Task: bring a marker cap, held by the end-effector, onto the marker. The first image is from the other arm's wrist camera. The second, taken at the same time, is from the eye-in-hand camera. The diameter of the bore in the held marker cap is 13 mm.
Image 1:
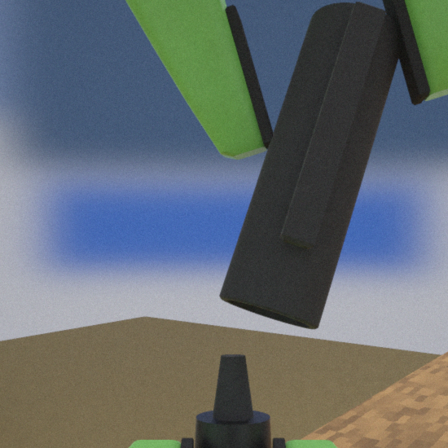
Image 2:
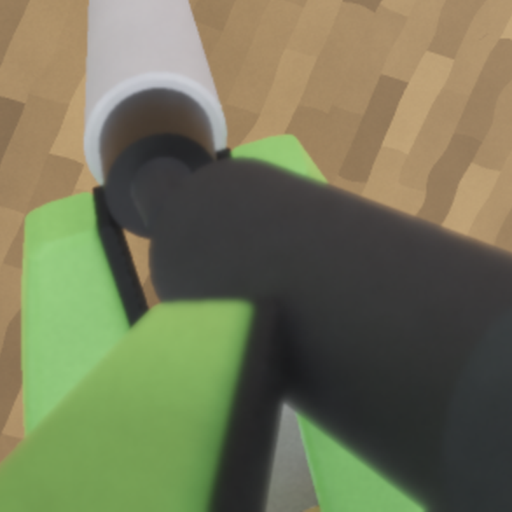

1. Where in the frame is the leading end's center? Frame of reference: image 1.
(267, 313)
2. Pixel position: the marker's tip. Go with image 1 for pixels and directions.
(233, 355)
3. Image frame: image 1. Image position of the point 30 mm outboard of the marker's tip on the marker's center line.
(233, 159)
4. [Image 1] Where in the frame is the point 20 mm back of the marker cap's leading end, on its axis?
(306, 191)
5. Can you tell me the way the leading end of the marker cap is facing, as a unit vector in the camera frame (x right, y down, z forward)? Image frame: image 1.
[-0.31, 0.94, -0.16]
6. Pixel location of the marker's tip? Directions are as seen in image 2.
(167, 222)
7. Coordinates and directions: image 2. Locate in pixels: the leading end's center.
(232, 244)
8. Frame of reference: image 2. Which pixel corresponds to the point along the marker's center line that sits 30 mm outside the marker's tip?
(190, 393)
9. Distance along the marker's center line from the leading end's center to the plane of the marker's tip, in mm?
6.3 mm
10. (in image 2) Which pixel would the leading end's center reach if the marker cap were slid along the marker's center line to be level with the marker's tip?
(225, 216)
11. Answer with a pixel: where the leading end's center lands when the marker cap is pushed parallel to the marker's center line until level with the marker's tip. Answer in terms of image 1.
(267, 356)
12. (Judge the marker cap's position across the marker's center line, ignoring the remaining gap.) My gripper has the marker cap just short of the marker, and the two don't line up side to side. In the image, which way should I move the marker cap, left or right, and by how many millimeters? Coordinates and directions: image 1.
Left, 5.2 mm
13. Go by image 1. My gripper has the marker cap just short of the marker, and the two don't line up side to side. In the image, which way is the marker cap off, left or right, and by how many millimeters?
Right, 5.2 mm
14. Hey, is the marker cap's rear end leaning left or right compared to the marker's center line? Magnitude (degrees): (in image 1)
18° right
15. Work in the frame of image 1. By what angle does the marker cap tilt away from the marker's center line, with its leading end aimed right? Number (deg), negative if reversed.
-18
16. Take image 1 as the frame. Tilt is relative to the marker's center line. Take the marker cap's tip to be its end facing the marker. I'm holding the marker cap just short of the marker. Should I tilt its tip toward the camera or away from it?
Away from the camera.
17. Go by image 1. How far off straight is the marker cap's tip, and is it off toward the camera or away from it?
6°, toward the camera
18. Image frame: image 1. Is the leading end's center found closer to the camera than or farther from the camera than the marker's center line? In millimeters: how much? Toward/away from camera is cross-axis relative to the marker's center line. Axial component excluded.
1.0 mm closer
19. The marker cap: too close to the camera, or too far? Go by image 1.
Too close
